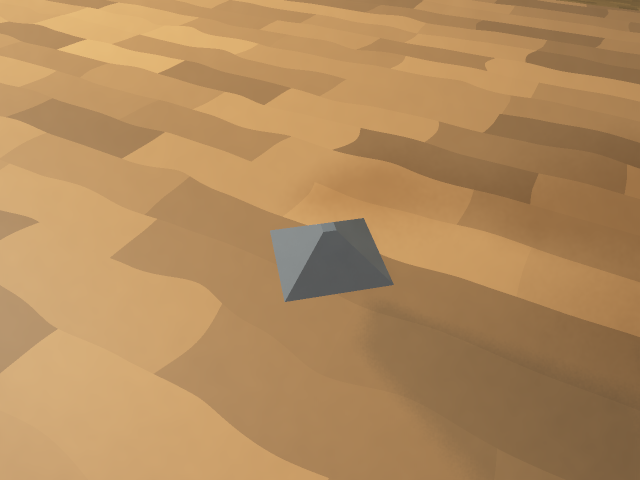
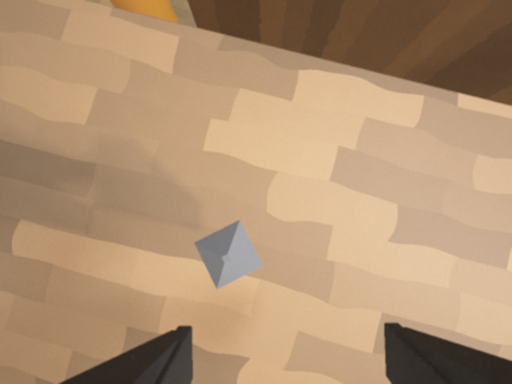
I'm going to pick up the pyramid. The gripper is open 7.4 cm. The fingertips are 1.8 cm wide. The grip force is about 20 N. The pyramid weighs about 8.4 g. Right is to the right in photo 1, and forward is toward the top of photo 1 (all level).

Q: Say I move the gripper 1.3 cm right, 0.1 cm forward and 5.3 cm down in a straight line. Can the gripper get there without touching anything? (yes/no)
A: yes
